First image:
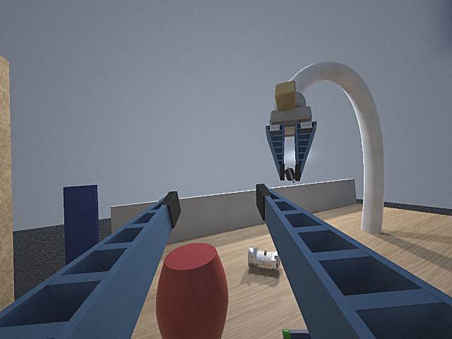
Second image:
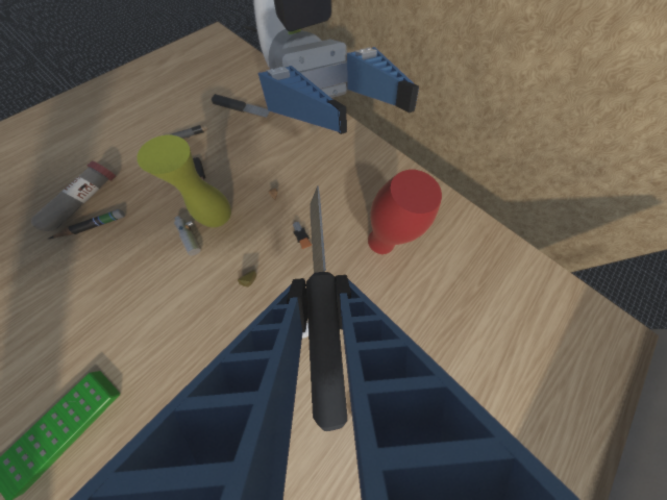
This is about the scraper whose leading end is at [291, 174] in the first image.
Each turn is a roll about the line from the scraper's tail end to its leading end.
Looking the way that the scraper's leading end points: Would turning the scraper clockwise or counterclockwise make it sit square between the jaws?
counterclockwise
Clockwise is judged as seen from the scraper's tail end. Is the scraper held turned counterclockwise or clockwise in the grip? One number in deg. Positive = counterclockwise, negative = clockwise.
-19
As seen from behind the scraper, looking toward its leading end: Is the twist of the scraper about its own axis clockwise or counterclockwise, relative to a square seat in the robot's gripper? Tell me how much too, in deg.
clockwise, 19°
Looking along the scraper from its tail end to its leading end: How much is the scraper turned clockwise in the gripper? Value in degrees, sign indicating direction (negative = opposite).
19
